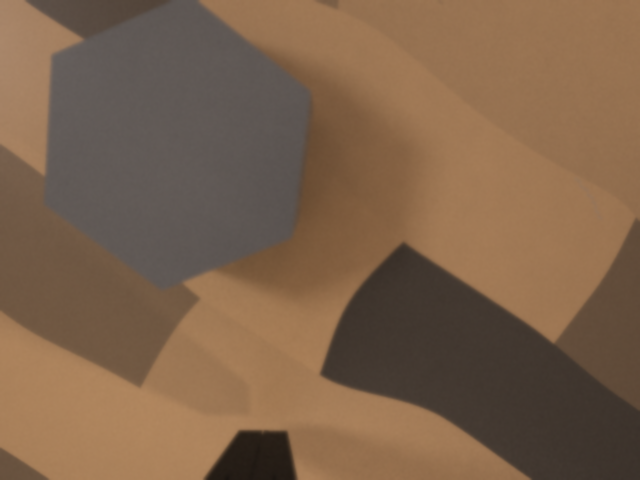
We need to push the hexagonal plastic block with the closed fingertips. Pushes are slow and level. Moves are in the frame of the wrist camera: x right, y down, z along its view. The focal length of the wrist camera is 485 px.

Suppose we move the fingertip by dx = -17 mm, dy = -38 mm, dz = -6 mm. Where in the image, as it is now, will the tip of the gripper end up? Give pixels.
(156, 230)

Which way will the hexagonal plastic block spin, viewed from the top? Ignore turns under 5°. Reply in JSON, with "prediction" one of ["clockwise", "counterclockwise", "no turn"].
{"prediction": "clockwise"}
